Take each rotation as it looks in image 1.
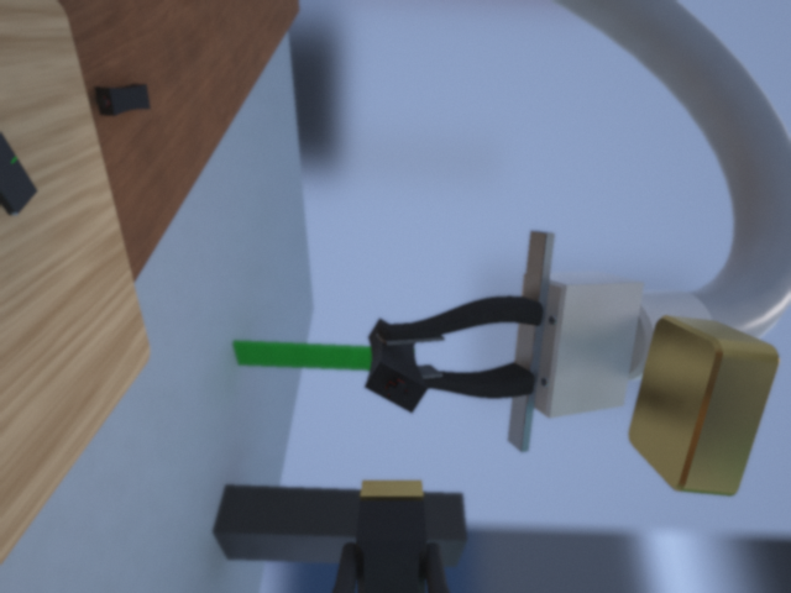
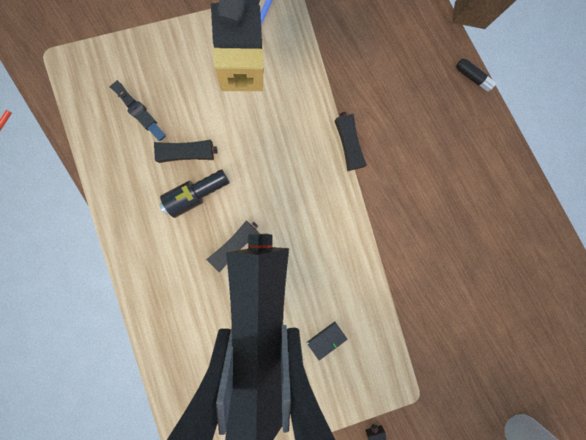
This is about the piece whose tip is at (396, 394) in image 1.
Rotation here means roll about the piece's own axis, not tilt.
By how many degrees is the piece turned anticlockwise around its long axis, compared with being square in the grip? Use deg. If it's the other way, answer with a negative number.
-28

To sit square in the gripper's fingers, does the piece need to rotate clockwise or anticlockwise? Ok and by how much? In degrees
28 degrees anticlockwise
